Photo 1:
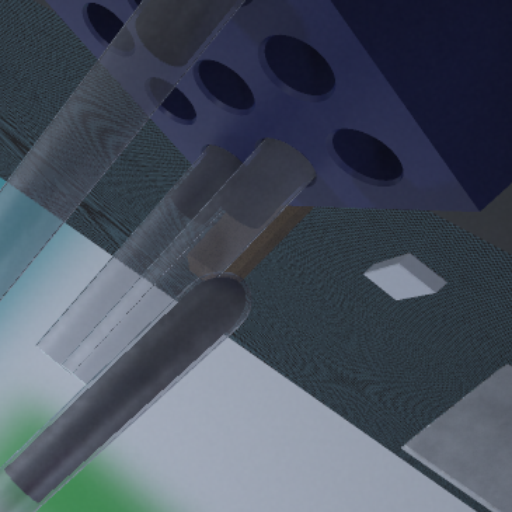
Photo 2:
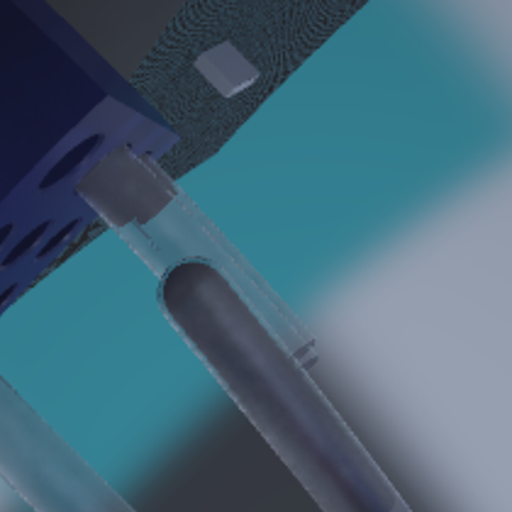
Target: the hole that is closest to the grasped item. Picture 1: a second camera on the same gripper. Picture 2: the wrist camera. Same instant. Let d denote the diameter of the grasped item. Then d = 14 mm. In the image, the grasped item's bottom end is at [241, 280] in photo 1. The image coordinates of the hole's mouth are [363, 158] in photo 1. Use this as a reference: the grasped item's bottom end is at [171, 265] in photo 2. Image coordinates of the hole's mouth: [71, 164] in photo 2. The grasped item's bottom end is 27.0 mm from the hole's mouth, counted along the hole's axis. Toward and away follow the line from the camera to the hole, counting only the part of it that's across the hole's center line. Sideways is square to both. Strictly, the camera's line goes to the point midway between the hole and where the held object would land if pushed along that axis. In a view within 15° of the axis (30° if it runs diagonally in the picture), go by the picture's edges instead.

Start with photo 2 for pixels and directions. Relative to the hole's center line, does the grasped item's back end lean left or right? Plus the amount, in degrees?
3 degrees left
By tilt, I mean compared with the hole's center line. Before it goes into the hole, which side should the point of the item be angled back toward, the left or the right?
It should be angled back toward the left.
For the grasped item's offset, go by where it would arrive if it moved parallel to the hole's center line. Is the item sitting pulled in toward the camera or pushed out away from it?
Pushed out away from the camera, 1.2 mm.
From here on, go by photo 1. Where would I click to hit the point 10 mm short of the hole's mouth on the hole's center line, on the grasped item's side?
[316, 205]
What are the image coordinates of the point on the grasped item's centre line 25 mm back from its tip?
[144, 371]
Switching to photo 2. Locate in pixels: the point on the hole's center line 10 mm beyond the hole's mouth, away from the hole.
[106, 201]
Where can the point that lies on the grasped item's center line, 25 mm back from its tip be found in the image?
[255, 368]
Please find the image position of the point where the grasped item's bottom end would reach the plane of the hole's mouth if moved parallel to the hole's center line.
[74, 162]
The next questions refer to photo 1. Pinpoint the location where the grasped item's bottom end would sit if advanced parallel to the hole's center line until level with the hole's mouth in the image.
[358, 160]
